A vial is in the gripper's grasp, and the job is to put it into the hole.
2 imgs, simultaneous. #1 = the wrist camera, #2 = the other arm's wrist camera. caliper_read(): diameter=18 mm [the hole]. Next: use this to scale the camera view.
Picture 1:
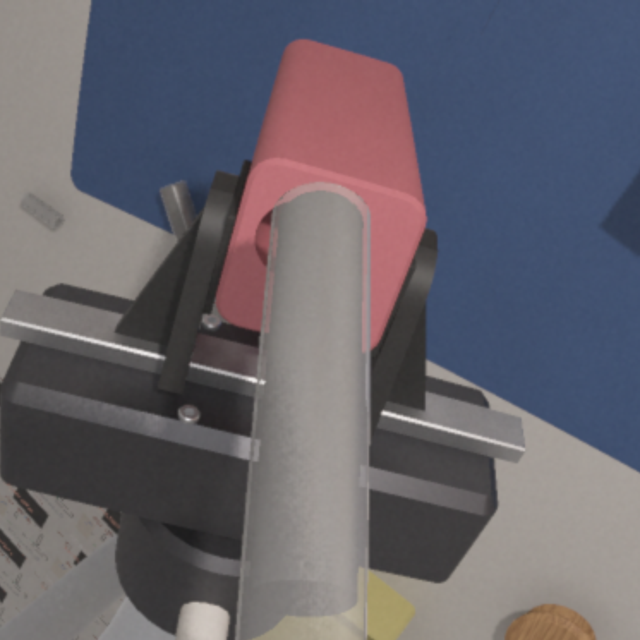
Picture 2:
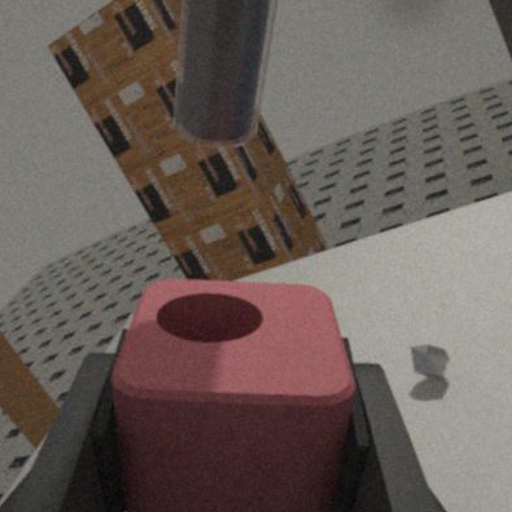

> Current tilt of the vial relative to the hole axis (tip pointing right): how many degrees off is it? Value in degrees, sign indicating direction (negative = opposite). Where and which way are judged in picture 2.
-4
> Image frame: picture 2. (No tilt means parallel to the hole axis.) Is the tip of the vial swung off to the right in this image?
No.
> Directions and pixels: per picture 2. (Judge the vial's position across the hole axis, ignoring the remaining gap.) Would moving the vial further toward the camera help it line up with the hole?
Yes
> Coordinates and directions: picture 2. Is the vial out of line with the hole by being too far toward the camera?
No
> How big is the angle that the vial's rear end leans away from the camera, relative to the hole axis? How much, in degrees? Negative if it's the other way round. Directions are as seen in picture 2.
-20
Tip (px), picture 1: [321, 213]
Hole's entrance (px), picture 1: [300, 242]
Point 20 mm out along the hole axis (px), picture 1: [294, 293]
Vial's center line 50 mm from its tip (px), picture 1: [307, 502]
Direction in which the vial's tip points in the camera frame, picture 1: [0.03, -0.88, 0.48]
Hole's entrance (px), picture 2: [209, 315]
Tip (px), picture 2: [215, 129]
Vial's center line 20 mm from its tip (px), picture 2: [226, 27]
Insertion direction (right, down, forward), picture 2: [-0.03, 0.89, 0.45]
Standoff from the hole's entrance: 28.2 mm
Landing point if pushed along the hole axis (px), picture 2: [212, 269]
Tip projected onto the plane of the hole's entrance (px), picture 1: [326, 150]
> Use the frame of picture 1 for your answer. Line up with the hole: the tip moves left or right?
Left
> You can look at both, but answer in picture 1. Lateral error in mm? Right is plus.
3.1 mm
